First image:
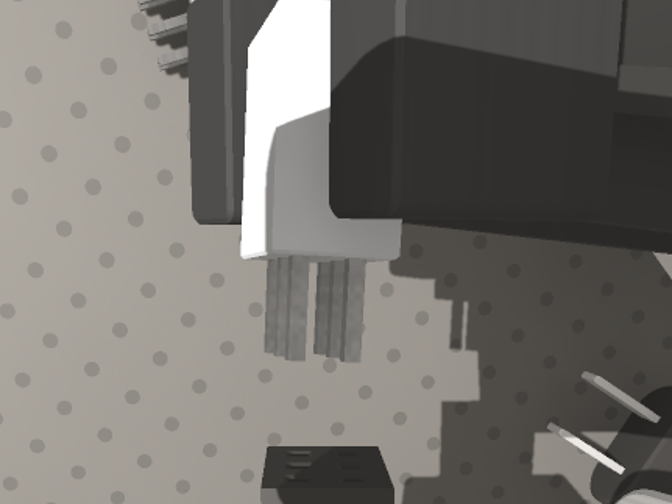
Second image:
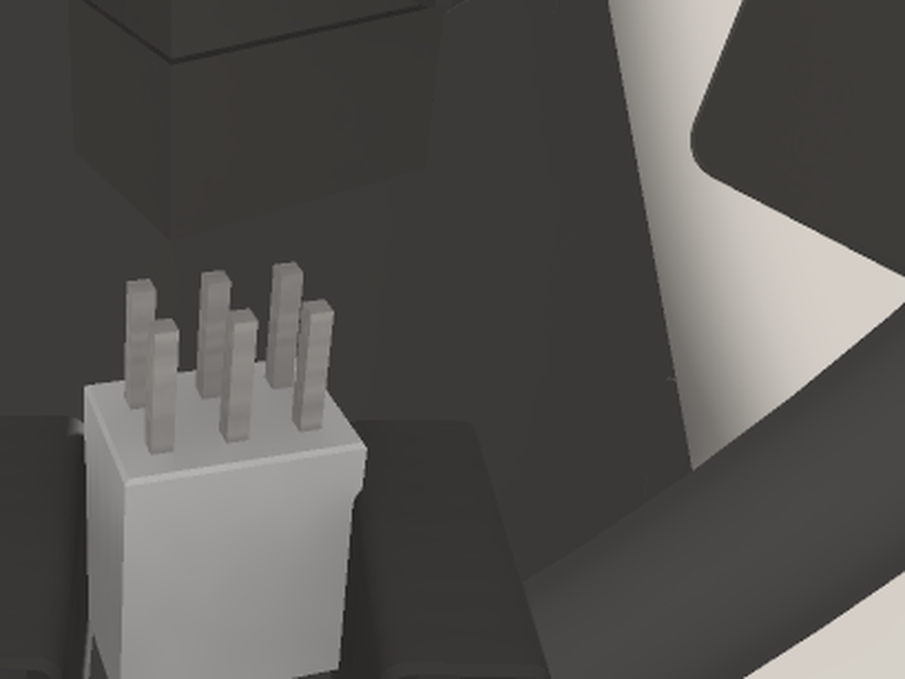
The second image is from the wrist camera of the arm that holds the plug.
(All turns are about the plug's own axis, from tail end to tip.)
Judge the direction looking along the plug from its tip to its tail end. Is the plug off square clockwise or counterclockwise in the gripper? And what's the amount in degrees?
counterclockwise, 17°
